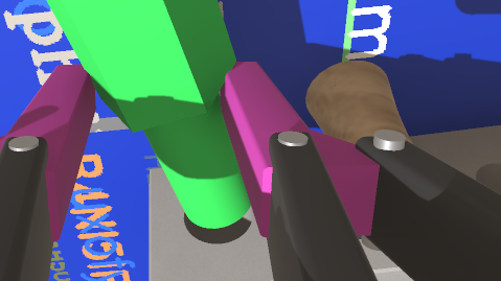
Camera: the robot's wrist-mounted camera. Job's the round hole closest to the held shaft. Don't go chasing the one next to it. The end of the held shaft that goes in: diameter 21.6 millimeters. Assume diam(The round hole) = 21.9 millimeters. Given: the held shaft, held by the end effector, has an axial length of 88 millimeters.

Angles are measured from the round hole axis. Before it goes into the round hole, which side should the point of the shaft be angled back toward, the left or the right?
It should be angled back toward the left.
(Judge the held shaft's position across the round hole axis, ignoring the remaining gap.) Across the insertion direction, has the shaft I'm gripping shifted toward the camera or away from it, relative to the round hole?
It has shifted toward the camera.
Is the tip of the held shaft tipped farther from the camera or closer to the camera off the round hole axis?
Farther
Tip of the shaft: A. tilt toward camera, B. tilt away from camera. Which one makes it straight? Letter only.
A
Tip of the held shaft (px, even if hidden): [219, 201]
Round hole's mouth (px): [217, 215]
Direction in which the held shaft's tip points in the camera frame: [0.32, 0.73, 0.60]
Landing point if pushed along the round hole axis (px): [222, 222]
